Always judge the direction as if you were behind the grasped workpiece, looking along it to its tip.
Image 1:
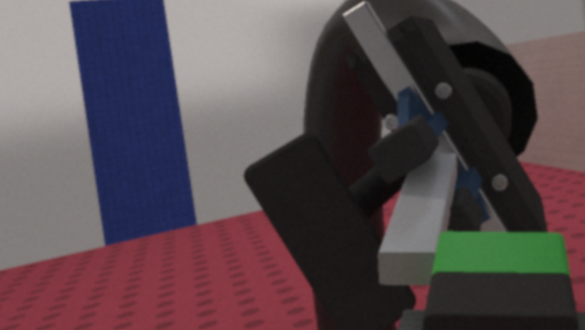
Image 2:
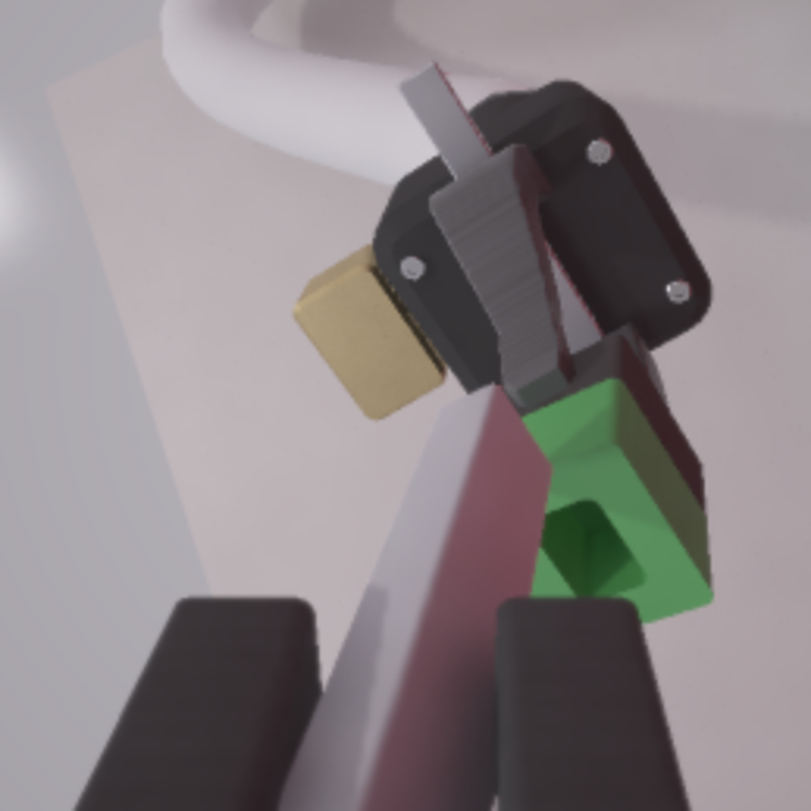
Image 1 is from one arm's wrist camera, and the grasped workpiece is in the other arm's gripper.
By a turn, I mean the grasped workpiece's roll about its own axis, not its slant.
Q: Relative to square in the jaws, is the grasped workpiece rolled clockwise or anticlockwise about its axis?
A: anticlockwise
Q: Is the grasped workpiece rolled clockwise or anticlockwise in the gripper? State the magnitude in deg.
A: anticlockwise, 32°
